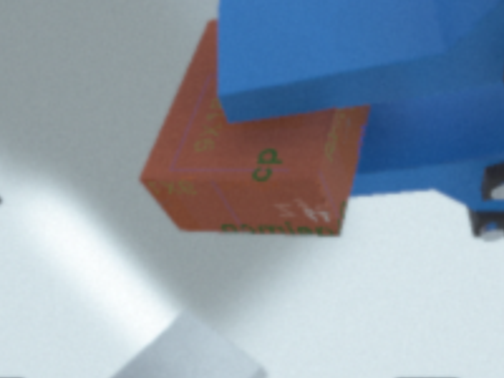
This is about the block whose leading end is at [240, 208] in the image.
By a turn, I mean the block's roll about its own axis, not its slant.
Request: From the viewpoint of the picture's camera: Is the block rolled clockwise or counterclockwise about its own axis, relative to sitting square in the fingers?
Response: Counterclockwise

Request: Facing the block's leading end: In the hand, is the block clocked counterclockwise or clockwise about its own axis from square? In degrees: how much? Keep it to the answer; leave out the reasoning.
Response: 9 deg counterclockwise

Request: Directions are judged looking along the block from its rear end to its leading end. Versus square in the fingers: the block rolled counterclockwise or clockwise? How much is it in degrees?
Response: 9 deg clockwise

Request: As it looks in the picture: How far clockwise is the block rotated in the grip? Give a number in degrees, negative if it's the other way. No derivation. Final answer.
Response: -9
